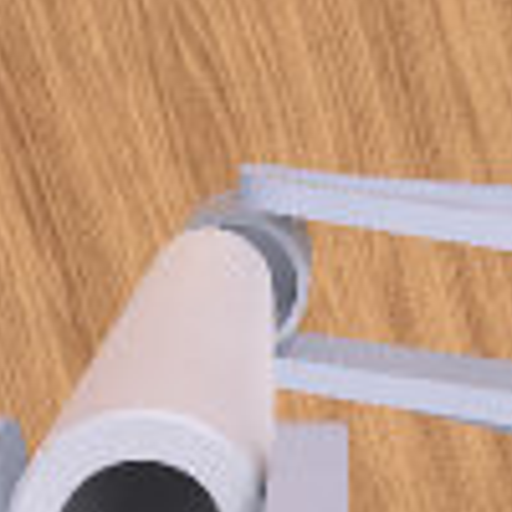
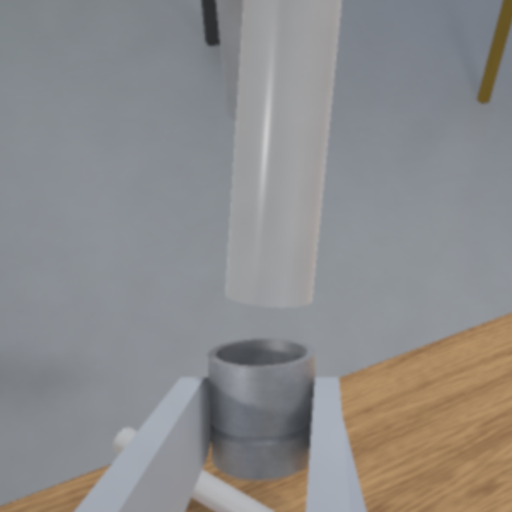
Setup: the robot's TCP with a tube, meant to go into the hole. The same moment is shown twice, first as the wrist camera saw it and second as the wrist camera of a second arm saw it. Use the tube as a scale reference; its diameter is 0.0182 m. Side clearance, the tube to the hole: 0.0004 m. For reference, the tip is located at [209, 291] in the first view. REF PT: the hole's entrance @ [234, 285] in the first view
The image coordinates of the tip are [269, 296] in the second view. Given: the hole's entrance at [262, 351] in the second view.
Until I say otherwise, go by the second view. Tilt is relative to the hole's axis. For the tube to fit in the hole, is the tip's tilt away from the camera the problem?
Yes
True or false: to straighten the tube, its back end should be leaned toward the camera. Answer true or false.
false
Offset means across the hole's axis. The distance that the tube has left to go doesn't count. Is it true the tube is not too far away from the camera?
No
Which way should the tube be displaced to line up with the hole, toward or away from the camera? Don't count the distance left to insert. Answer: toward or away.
toward
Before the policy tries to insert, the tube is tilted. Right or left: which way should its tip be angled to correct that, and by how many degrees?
Right, 5.6 degrees
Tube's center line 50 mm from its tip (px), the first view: [192, 352]
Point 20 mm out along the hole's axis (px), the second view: [260, 256]
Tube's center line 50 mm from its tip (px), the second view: [289, 41]
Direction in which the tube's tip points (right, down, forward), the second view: [-0.10, 0.97, 0.21]
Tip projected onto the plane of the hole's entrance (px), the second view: [270, 347]
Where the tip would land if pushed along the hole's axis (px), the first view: [215, 274]
